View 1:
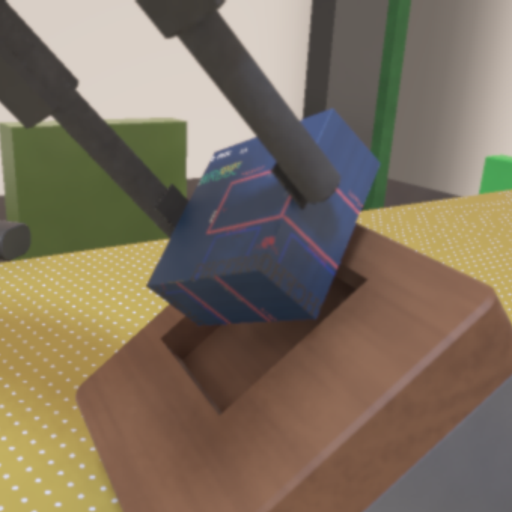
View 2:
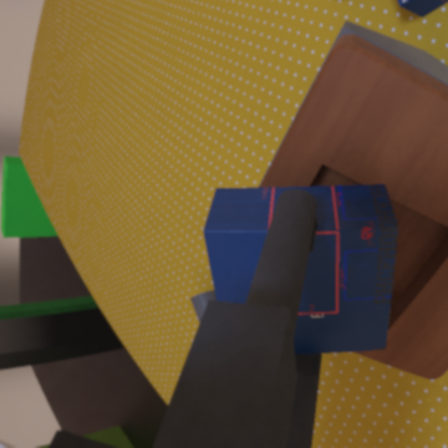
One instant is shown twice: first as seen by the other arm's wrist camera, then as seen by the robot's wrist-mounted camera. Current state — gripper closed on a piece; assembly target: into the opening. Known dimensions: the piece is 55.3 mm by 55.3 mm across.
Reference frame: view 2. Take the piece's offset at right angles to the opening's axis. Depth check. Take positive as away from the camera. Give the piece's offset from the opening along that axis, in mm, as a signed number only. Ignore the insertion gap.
-6
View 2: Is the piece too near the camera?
Yes
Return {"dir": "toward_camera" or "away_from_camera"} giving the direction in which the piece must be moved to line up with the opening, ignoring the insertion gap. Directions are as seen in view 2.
{"dir": "away_from_camera"}
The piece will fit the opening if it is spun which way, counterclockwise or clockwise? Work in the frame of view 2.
clockwise
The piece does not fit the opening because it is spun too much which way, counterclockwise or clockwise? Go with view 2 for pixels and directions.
counterclockwise
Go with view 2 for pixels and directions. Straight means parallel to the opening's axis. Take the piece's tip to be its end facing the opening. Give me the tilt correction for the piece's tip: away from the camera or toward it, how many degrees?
Away from the camera, 3°
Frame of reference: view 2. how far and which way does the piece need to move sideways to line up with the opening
20 mm right
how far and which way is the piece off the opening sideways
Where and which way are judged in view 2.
20 mm left
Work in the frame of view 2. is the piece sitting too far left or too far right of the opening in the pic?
too far left
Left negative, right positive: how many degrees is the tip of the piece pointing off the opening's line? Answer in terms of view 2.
-9°
